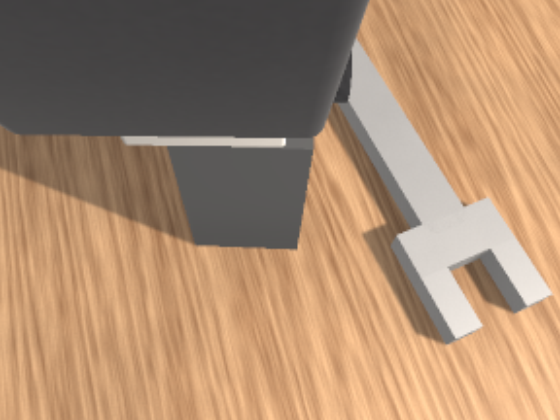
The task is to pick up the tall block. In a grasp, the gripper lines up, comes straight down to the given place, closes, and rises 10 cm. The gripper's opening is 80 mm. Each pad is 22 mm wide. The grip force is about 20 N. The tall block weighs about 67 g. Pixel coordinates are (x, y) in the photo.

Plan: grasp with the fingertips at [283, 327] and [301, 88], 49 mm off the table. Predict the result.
It's held firmly, and lifts cleanly.
